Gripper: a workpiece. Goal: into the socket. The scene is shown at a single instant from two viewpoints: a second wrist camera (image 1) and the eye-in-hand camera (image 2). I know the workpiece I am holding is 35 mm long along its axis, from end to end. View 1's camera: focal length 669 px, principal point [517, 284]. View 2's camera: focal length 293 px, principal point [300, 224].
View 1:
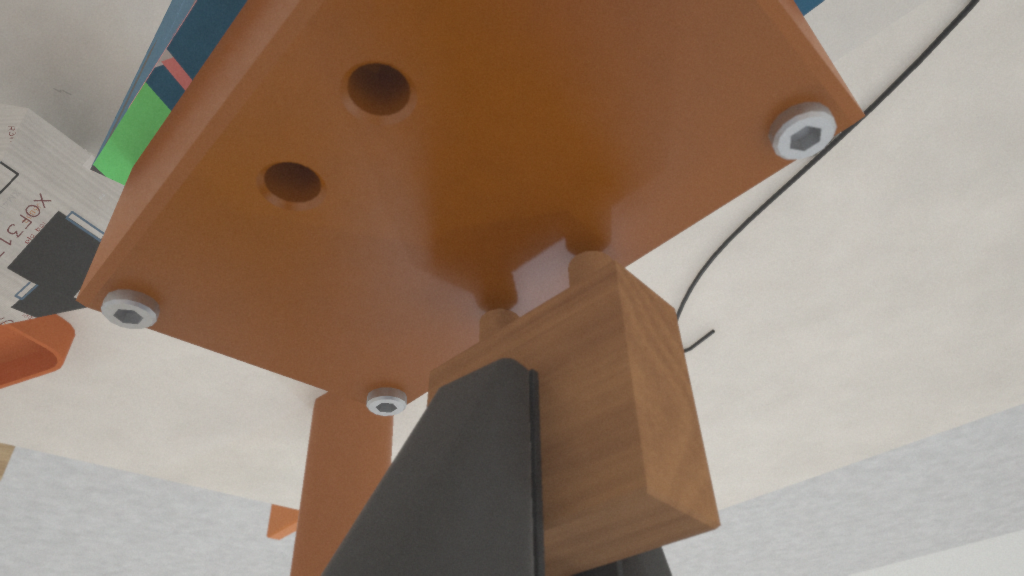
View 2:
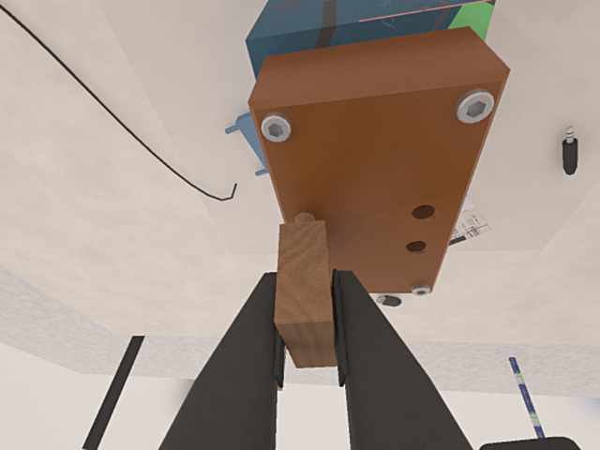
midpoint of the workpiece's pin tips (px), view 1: [543, 292]
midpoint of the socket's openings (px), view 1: [332, 143]
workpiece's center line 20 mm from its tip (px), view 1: [549, 424]
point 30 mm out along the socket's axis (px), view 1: [292, 400]
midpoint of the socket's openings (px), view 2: [419, 232]
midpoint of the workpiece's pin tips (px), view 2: [307, 235]
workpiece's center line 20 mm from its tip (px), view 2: [309, 292]
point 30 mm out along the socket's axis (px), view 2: [443, 329]
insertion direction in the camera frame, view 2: [0.08, -0.75, 0.65]
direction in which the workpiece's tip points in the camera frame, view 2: [-0.01, -0.75, 0.67]
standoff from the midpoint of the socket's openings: 1.3 mm
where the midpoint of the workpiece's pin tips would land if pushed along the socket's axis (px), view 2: [308, 232]
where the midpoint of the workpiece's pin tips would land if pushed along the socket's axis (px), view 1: [542, 284]

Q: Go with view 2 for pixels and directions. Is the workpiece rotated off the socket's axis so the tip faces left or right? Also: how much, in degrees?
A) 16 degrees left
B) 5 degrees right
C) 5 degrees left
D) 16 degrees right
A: C

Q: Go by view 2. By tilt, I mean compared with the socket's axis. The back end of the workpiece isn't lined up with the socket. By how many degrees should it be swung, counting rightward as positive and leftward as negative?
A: -5°

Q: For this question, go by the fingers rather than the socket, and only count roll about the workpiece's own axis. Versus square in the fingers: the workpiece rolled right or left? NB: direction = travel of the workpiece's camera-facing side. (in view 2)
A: left

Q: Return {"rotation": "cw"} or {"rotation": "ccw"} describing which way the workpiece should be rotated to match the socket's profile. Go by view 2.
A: {"rotation": "ccw"}

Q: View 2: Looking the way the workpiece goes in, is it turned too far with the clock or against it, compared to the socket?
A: With it

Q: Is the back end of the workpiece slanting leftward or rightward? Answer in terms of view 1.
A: It slants leftward.
